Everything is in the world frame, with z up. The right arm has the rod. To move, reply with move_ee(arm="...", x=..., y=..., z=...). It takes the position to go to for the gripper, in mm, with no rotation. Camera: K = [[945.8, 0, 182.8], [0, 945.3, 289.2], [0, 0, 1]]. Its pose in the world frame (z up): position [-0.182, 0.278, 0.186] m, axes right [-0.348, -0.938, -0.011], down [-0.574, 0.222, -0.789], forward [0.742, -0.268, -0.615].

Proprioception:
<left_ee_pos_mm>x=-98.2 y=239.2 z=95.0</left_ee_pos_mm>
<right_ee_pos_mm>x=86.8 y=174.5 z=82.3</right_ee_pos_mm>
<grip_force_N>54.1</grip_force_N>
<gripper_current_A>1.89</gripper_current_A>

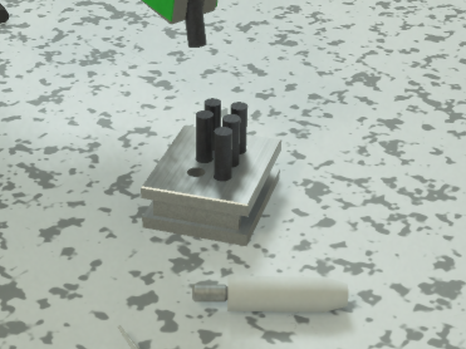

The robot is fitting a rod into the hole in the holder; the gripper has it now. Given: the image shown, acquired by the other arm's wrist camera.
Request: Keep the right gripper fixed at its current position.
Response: move_ee(arm="right", x=86.8, y=174.5, z=82.3)
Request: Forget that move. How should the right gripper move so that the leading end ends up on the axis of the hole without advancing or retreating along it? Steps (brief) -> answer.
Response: Now at x=86.8 y=174.5 z=82.3
Move by x=-4.3 y=2.3 z=0.0
x: 86.8 - 4.3 = 82.5
y: 174.5 + 2.3 = 176.8
z: 82.3 + 0.0 = 82.3
Final answer: move_ee(arm="right", x=82.5, y=176.8, z=82.3)
